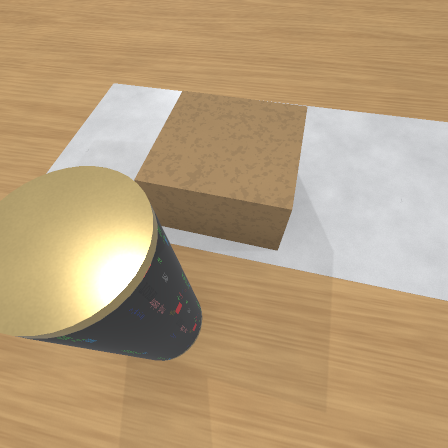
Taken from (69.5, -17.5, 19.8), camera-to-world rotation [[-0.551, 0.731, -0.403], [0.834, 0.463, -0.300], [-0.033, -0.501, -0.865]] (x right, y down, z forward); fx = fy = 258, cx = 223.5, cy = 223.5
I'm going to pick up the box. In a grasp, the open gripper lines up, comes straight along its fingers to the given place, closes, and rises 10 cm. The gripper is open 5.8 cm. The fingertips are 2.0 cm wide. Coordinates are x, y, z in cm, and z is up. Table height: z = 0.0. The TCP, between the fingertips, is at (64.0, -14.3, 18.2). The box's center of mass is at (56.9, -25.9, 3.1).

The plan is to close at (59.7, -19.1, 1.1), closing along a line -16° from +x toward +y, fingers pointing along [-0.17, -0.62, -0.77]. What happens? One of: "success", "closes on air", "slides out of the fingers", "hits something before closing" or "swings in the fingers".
slides out of the fingers
